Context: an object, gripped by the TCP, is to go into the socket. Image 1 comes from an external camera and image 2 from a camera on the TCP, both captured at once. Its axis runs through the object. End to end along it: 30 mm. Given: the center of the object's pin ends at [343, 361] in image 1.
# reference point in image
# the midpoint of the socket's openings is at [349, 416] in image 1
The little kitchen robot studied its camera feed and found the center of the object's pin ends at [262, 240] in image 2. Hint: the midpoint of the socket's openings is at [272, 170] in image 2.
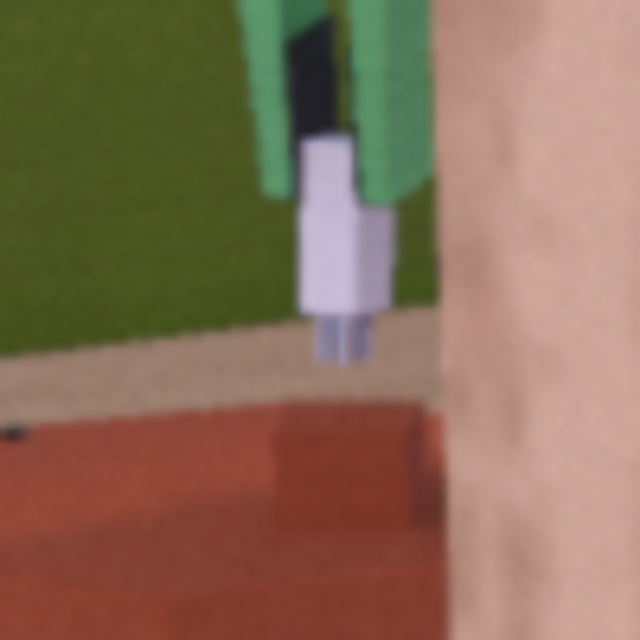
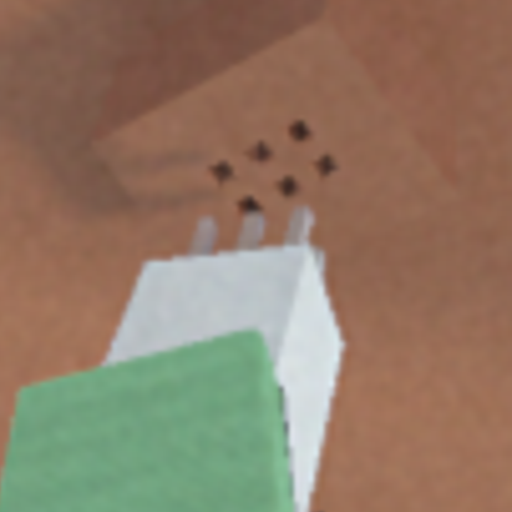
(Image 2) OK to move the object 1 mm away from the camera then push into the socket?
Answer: Not yet. That move goes the wrong way. Tilt the object's back end 6° right, pivoting on its tip. Roll it 18° counterclockwise, as seen from its back end. Shift the object 1 mm towards the camera. Then guide it straight in.
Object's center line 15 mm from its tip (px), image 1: [347, 249]
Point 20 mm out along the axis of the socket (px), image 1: [343, 269]
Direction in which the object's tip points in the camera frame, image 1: [-0.02, 0.99, 0.14]
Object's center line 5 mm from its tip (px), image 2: [249, 284]
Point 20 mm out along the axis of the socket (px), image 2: [247, 351]
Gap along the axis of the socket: 7 mm
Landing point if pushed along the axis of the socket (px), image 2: [271, 179]
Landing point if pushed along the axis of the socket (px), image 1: [345, 415]
